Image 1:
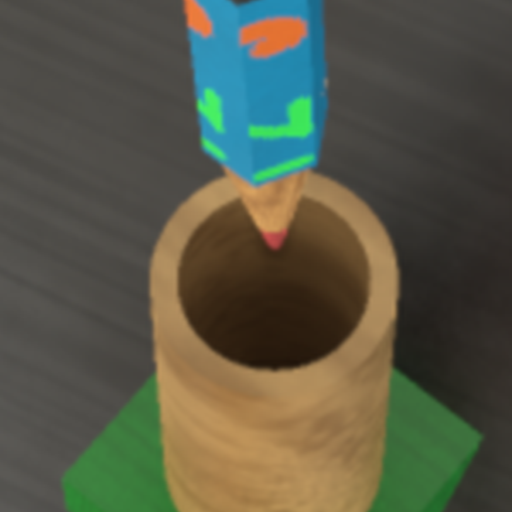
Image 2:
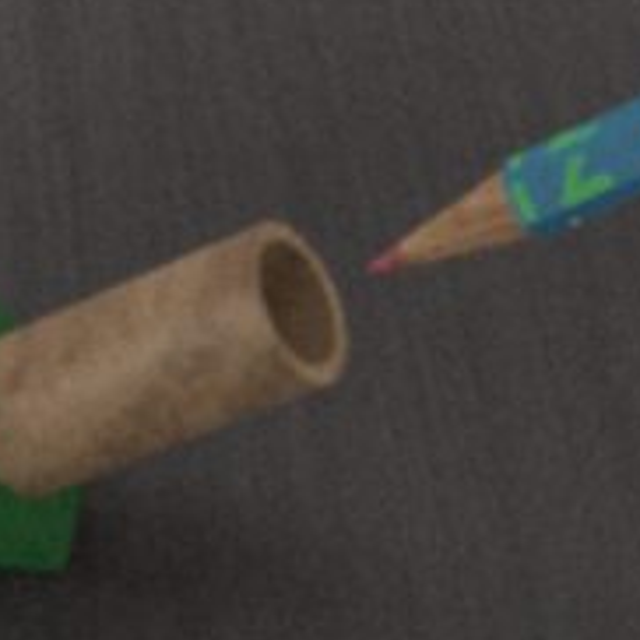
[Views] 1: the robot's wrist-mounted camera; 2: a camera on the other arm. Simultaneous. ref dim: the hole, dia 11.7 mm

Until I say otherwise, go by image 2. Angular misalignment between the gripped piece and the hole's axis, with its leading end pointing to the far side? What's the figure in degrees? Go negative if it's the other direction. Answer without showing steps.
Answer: -1

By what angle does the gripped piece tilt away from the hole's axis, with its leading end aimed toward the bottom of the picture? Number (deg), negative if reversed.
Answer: 2

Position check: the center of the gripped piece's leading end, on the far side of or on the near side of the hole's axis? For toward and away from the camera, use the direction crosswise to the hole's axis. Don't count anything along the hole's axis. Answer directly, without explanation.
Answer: Near side

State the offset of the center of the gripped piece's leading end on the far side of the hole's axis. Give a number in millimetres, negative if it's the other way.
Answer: -1.0
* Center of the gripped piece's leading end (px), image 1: (275, 242)
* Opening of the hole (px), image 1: (274, 280)
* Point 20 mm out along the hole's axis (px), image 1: (274, 141)
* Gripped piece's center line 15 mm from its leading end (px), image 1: (265, 130)
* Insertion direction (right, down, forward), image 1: [-0.02, 0.44, 0.90]
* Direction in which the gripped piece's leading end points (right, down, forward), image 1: [0.01, 0.46, 0.89]
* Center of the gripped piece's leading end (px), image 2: (369, 270)
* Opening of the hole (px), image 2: (297, 302)
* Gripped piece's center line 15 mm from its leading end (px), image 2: (520, 201)
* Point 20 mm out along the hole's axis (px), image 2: (494, 220)
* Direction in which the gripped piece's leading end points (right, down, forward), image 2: [-0.82, 0.35, 0.44]
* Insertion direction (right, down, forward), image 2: [-0.83, 0.32, 0.46]
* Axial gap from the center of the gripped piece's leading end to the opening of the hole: 8.1 mm
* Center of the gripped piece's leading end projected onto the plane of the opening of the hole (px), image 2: (291, 302)
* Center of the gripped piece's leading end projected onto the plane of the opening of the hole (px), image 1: (275, 295)

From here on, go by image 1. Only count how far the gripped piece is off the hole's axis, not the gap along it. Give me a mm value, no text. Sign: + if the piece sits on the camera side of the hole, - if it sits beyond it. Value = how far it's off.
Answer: 1.0

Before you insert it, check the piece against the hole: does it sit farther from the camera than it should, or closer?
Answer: Closer
